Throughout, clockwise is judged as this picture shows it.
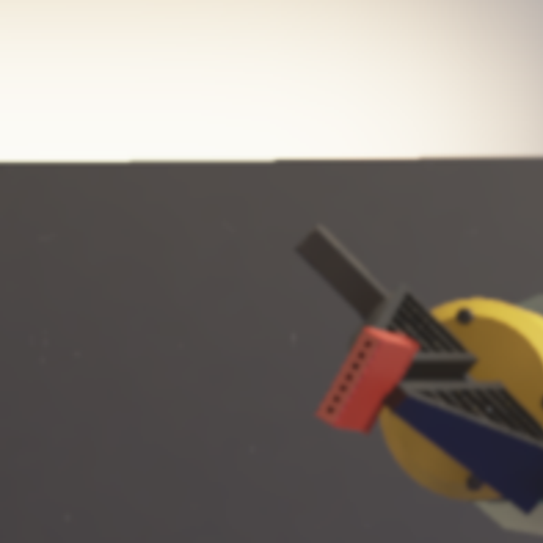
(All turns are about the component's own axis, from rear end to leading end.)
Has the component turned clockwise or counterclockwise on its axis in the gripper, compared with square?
Counterclockwise
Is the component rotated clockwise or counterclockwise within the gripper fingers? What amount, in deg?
13° counterclockwise
